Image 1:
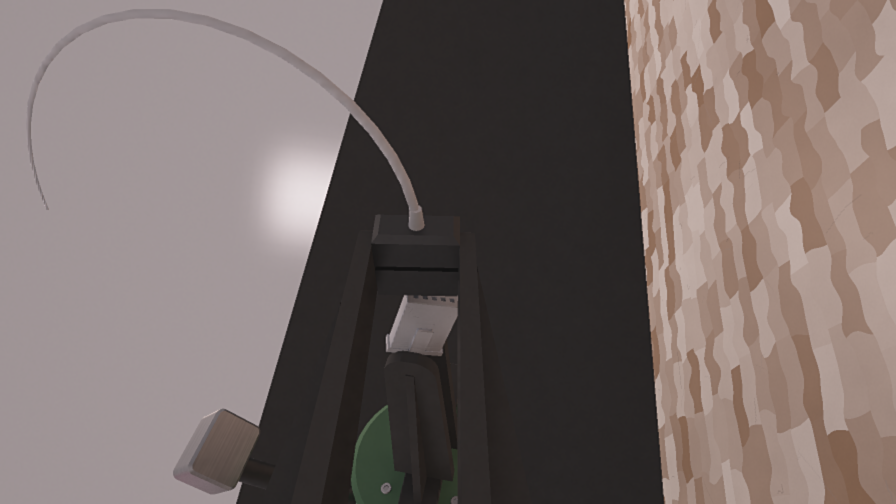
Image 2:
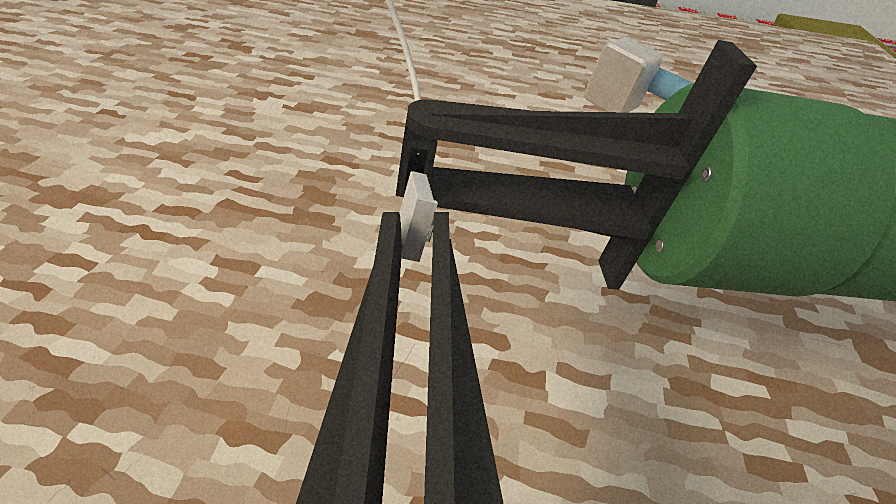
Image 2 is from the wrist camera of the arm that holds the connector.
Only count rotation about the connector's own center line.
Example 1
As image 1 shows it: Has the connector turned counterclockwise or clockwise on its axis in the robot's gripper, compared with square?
counterclockwise

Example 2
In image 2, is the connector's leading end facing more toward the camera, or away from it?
away

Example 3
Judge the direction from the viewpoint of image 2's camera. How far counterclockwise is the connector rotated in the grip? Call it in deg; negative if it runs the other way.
-17

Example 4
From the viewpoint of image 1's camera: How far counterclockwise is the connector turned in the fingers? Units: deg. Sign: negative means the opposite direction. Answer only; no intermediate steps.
17

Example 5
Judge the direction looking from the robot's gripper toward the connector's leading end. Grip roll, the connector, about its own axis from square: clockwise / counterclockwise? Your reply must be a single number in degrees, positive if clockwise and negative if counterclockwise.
17
